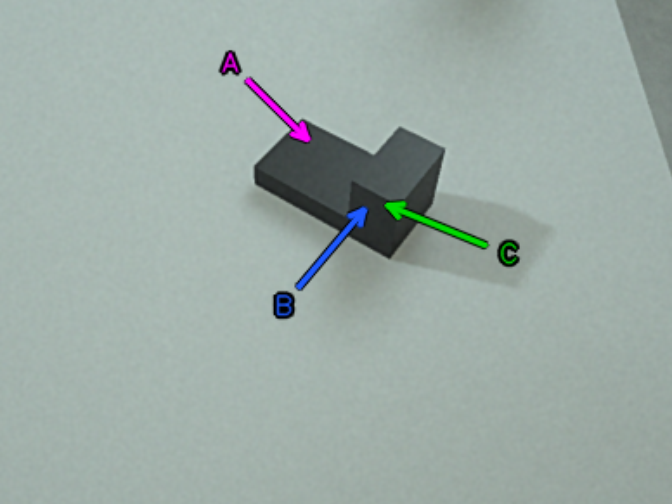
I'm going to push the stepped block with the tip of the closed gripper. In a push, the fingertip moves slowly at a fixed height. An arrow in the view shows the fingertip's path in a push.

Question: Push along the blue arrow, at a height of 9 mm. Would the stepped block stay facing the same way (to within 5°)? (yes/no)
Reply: no
